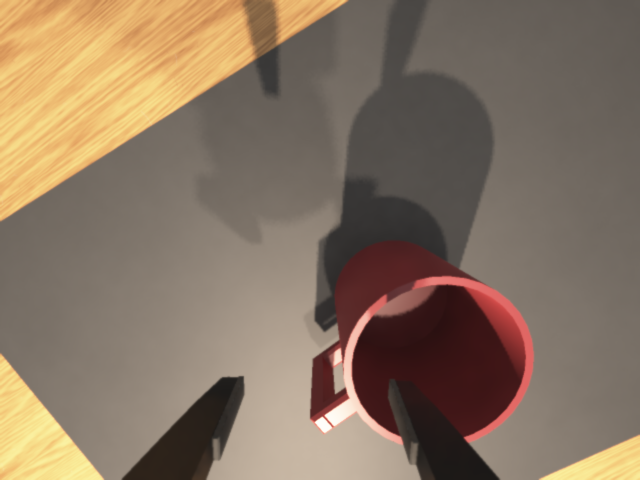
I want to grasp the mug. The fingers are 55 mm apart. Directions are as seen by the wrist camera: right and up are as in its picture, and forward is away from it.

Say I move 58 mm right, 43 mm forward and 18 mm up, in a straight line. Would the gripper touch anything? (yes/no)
yes
